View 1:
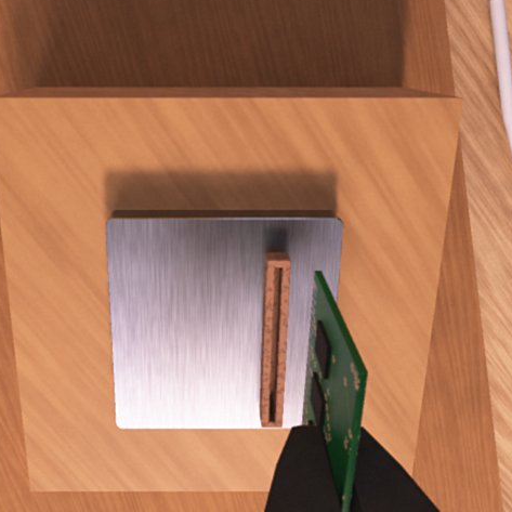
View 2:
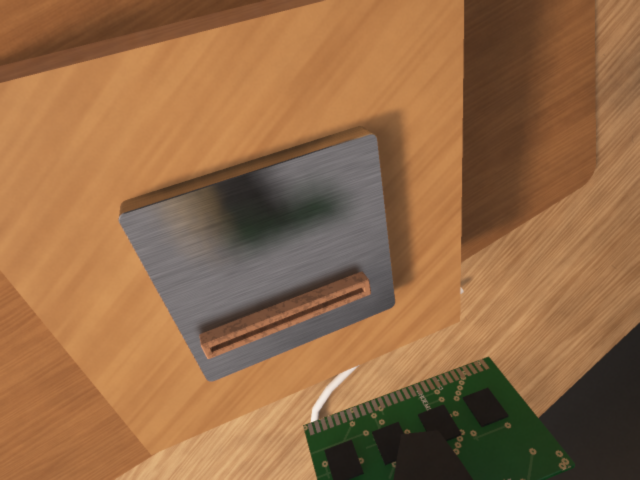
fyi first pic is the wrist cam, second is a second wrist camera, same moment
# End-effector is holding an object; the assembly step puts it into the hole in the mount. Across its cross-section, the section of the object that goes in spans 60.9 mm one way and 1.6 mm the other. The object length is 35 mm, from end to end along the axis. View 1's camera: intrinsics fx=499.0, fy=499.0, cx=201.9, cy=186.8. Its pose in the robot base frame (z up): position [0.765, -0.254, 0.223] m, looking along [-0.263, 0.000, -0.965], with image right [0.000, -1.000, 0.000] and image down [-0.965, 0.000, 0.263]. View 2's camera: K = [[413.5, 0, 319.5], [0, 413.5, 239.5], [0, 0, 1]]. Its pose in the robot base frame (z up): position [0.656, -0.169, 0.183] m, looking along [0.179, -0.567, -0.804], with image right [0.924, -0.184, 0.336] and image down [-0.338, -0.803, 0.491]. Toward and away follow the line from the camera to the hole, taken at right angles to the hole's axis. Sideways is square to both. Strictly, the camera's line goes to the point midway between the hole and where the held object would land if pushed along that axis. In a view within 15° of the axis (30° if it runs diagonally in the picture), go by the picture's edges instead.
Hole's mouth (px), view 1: (275, 348)
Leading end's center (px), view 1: (308, 375)
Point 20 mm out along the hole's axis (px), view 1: (284, 384)
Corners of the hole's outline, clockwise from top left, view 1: (275, 268), (282, 268), (275, 421), (268, 421)
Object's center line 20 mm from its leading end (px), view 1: (327, 439)
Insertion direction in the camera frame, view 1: [0.00, -0.26, 0.96]
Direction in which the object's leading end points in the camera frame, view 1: [0.00, -0.34, 0.94]
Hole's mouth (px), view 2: (290, 318)
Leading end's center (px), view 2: (398, 390)
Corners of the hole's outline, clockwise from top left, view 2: (211, 347), (363, 287), (364, 292), (213, 352)
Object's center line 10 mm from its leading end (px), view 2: (413, 419)
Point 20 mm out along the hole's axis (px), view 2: (307, 356)
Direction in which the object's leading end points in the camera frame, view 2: [-0.27, -0.52, 0.81]
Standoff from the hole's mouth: 44.9 mm
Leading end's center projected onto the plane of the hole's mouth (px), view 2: (342, 300)
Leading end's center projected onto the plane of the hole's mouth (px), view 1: (281, 293)
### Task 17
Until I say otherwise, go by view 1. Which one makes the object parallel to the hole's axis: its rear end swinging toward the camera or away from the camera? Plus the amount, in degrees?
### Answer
Toward, 4.2°
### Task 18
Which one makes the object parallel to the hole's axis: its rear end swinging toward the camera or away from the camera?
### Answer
Toward
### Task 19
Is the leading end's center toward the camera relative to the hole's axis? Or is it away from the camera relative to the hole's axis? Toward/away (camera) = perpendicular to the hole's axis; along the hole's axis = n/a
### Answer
Toward
